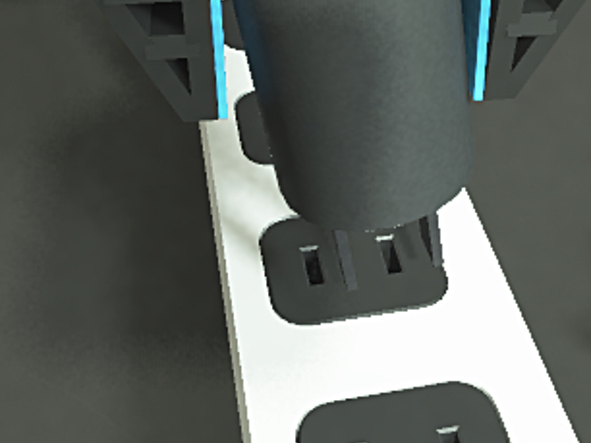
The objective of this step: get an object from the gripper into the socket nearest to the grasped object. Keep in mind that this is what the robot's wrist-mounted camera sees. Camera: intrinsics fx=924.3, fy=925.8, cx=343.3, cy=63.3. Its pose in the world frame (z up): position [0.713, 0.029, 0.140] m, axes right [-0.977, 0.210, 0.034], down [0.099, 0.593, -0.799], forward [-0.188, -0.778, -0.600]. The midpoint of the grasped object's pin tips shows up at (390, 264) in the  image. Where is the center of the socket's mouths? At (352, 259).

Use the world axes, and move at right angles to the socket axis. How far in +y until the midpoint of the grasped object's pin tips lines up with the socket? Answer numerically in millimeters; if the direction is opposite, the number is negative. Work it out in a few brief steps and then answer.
Move right ≈ -5.9 mm, along [-0.96, 0.29, 0.00]
Move away from the camera ≈ 10.7 mm, along [-0.29, -0.96, 0.00]
y: -5.9 × 0.29 + 10.7 × -0.96 = -12.0 mm
=> -12.0

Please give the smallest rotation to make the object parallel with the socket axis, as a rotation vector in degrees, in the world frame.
[-6, -10, 0]

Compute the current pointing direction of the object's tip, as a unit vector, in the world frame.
[-0.17, 0.10, -0.98]

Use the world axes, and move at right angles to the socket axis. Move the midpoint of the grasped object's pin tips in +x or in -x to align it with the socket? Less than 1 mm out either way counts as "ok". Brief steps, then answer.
Move right ≈ -5.9 mm, along [-0.96, 0.29, 0.00]
Move away from the camera ≈ 10.7 mm, along [-0.29, -0.96, 0.00]
x: -5.9 × -0.96 + 10.7 × -0.29 = 2.6 mm
=> +x

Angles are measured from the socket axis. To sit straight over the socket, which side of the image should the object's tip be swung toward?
Left

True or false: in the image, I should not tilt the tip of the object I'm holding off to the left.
False

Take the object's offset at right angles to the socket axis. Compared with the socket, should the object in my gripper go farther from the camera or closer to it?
It should go farther from the camera.

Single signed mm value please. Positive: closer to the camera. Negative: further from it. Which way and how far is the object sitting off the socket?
10.7

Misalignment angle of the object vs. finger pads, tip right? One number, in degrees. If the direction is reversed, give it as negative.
9

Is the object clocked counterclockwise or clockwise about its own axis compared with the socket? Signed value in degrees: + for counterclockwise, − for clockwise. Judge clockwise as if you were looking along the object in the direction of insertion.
1

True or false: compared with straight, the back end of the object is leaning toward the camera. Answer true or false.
false

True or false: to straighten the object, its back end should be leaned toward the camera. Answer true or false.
true

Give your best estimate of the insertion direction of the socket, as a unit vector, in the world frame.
[0.00, 0.00, -1.00]

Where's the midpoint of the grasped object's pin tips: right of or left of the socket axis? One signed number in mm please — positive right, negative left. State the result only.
5.9

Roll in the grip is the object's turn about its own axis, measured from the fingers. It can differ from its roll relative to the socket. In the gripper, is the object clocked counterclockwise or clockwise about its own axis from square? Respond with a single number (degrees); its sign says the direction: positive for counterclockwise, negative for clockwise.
5

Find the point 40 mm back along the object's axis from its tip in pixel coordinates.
(350, 28)

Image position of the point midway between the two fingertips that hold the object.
(343, 78)

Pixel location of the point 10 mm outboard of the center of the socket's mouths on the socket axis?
(354, 216)

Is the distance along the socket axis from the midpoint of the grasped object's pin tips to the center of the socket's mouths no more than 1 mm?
no

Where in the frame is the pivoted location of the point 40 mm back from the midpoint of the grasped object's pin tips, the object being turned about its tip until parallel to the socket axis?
(412, 36)
